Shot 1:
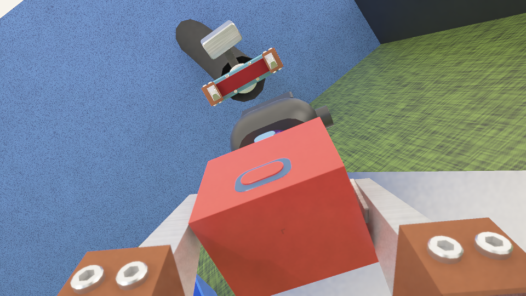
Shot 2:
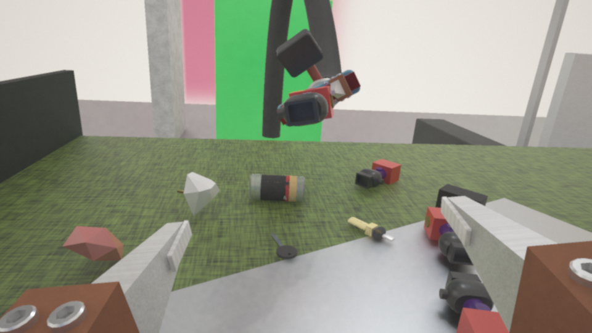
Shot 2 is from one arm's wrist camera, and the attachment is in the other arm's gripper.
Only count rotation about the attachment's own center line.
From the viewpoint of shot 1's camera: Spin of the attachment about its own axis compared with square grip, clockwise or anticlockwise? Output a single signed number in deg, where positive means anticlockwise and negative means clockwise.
18
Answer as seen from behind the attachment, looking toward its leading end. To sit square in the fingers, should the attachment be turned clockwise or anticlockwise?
Clockwise
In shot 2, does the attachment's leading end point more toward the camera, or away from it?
Toward
